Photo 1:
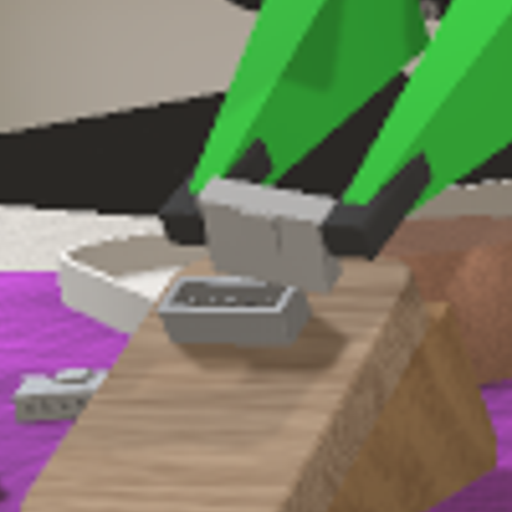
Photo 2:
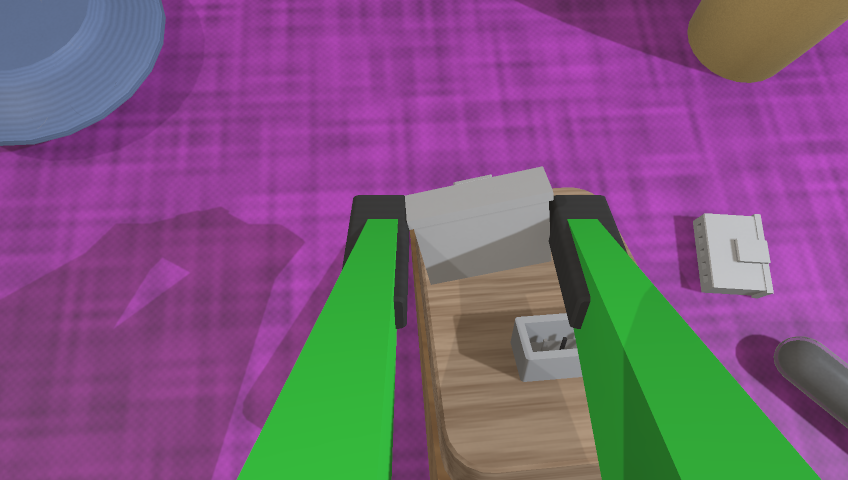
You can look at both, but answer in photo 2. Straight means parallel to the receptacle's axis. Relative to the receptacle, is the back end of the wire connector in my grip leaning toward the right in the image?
No
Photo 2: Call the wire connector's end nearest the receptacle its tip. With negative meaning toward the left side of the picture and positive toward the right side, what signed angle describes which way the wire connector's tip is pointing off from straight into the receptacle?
+11°
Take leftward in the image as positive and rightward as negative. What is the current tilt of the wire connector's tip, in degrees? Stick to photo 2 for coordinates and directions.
-11°
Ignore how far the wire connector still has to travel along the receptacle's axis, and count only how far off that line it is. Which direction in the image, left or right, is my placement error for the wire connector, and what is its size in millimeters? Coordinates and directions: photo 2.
Left, 22.4 mm
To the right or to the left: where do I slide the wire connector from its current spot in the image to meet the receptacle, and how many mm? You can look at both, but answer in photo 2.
To the right, 22.4 mm
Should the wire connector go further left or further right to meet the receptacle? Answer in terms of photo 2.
right
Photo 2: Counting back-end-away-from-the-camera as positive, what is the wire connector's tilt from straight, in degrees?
-5 degrees
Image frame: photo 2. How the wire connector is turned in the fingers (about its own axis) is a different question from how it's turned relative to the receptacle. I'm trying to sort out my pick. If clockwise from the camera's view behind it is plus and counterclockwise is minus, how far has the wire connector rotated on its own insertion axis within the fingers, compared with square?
-5°
